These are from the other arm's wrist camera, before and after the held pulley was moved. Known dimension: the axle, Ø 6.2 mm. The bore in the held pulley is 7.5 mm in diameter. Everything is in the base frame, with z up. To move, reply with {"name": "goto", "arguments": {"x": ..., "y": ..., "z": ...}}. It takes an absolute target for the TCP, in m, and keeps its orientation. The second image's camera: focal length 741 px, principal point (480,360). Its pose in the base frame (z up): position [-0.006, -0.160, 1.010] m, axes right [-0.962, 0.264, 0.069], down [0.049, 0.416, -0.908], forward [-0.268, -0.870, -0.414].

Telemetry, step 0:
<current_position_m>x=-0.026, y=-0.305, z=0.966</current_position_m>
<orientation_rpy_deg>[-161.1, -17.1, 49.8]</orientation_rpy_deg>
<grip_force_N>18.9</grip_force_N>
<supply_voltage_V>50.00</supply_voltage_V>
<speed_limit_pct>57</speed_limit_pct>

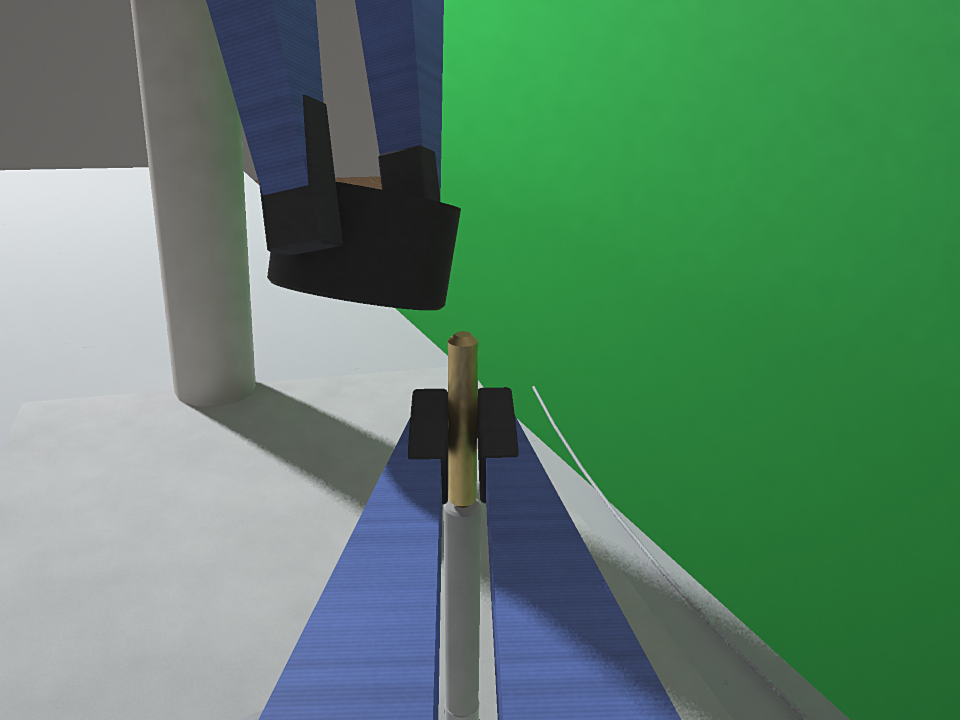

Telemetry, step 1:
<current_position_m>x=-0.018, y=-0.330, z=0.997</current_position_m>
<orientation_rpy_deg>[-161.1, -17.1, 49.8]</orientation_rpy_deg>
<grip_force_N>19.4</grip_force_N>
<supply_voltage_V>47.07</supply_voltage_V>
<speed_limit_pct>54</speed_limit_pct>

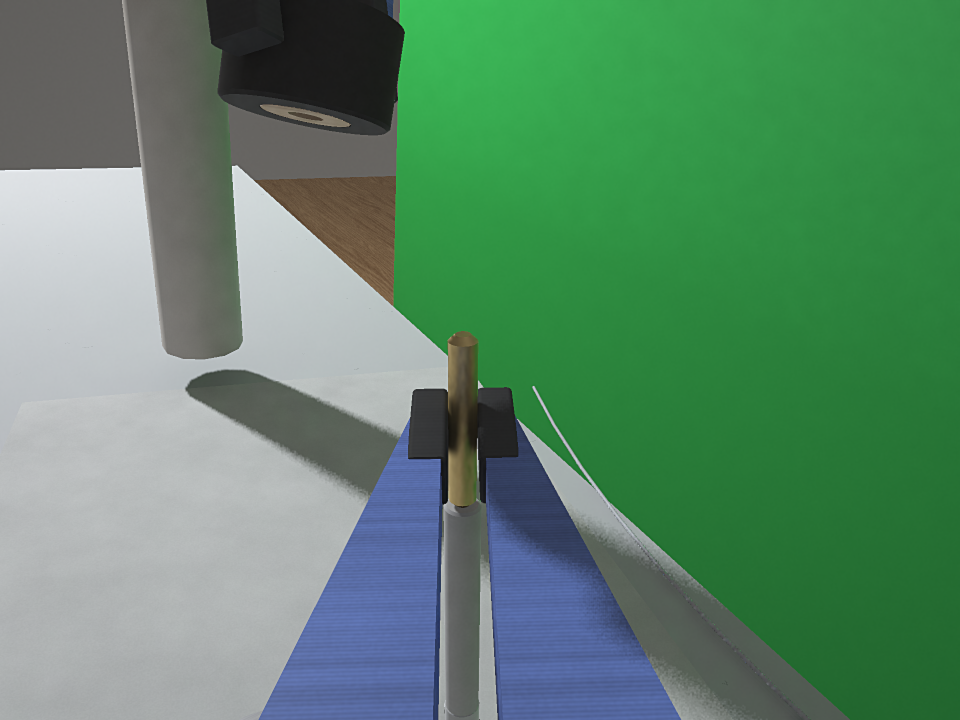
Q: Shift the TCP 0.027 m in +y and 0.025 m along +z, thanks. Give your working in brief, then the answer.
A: Now at x=-0.018, y=-0.330, z=0.997
Move by x=0.000, y=0.027, z=0.025
x: -0.018 + 0.000 = -0.018
y: -0.330 + 0.027 = -0.303
z: 0.997 + 0.025 = 1.022
Answer: {"name": "goto", "arguments": {"x": -0.018, "y": -0.303, "z": 1.022}}
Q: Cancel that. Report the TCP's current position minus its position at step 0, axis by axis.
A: x=0.008, y=-0.025, z=0.031
